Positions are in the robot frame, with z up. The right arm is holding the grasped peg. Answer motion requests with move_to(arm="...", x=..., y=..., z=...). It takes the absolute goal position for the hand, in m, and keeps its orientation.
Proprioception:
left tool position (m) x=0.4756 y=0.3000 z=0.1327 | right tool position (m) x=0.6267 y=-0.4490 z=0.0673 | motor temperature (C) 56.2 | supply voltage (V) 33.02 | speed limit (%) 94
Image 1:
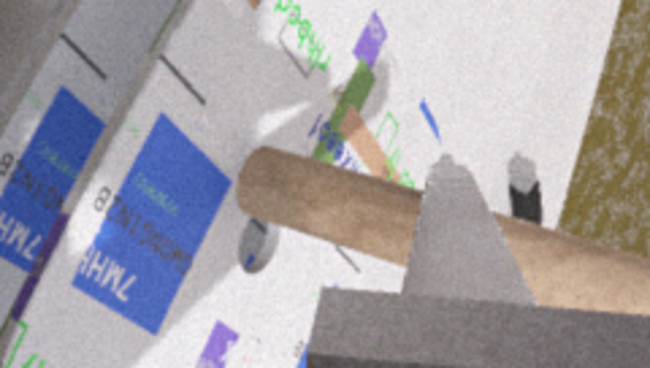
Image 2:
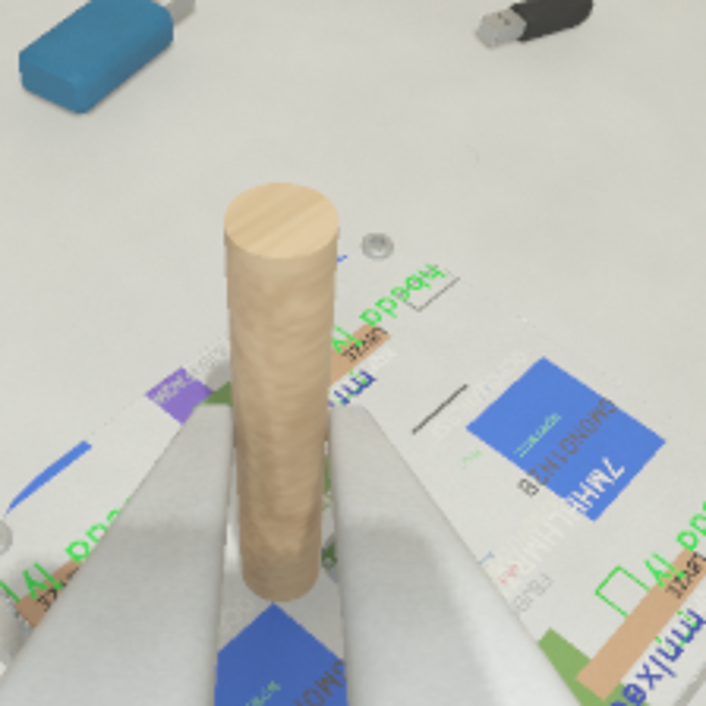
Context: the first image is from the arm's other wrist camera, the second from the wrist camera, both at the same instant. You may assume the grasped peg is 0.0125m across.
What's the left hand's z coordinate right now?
0.1327

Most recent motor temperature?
56.2 C
